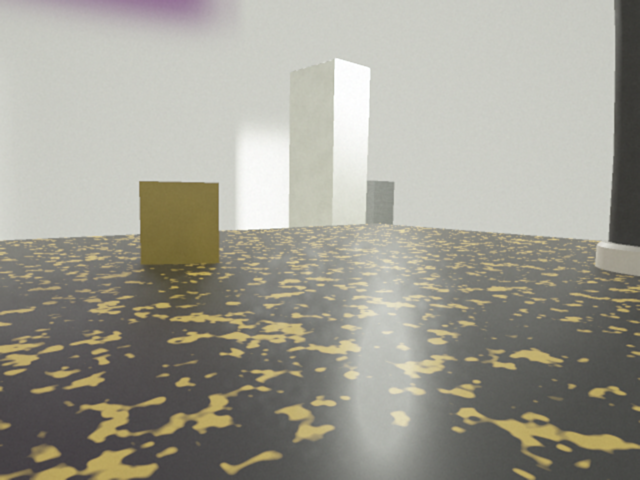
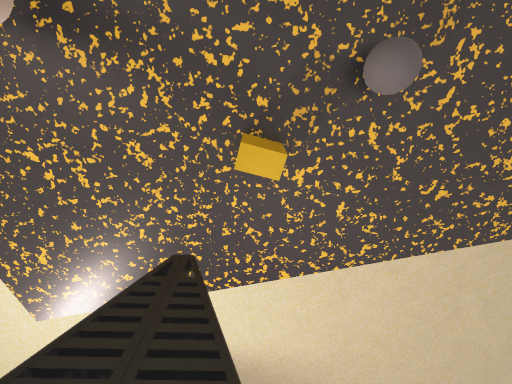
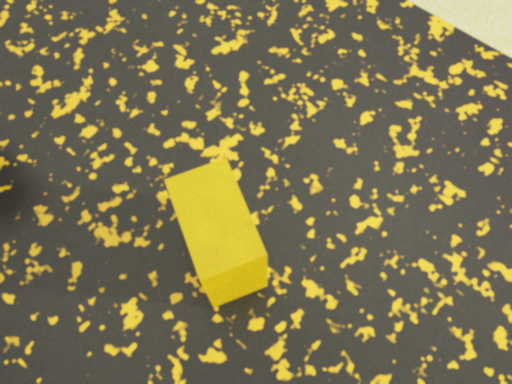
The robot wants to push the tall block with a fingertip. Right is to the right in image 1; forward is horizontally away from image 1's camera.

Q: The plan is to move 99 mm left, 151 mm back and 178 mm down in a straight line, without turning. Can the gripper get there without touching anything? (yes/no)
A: yes
